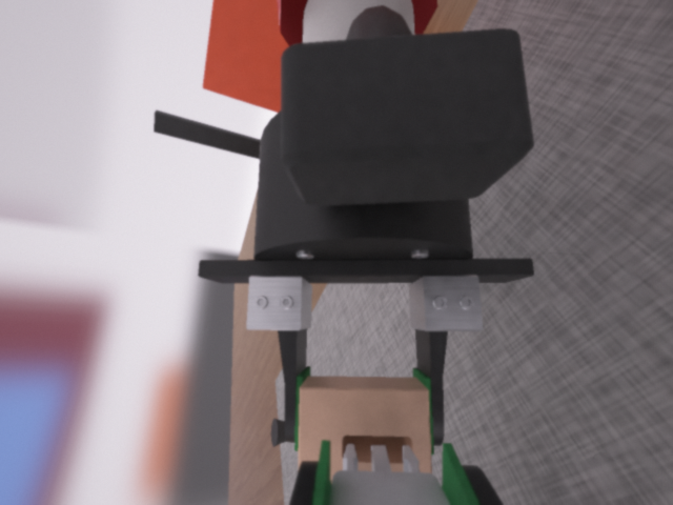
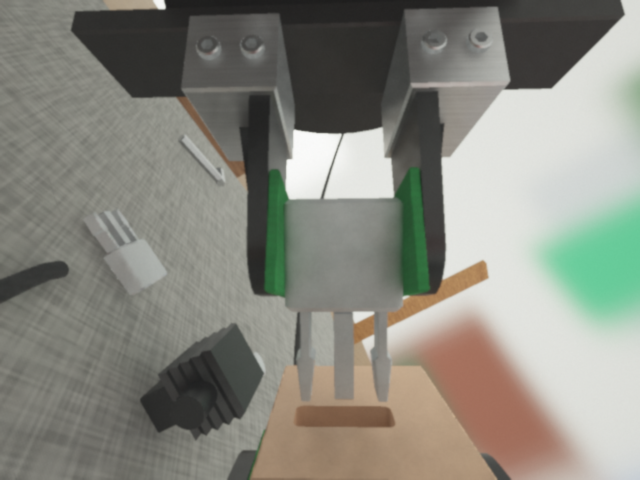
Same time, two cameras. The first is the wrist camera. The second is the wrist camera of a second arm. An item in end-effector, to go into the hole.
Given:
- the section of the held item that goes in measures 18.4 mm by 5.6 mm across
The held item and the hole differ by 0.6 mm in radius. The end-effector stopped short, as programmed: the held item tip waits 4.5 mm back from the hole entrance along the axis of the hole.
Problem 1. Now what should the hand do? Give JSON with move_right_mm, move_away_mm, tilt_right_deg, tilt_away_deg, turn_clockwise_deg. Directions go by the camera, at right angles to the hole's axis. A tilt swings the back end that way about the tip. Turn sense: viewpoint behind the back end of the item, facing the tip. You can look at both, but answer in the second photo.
{"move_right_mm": 0.0, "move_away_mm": 0.0, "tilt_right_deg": 0, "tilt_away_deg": 0, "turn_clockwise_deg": 0}
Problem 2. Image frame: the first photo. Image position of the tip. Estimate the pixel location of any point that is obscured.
[378, 456]
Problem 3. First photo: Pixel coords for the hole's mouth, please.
[377, 449]
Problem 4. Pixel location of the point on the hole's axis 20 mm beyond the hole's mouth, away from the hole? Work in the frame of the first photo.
[383, 487]
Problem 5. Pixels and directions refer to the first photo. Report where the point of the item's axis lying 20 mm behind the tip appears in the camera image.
[385, 498]
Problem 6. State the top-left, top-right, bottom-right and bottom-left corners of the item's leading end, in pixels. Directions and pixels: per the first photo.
[347, 444], [409, 445], [410, 468], [347, 467]
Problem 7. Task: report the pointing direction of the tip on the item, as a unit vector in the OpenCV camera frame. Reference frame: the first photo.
[0.05, 0.19, 0.98]
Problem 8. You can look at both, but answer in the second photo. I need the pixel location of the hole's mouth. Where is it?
[343, 415]
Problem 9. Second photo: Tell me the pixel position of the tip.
[343, 393]
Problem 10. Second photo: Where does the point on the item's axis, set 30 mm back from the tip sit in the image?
[342, 243]
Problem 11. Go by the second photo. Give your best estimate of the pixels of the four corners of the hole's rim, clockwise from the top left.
[296, 405], [389, 406], [397, 427], [292, 426]
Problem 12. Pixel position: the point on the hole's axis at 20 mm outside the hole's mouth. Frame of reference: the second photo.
[343, 316]
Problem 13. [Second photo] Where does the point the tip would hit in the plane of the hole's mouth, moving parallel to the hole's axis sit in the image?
[343, 415]
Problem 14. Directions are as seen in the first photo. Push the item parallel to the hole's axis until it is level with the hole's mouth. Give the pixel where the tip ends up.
[377, 449]
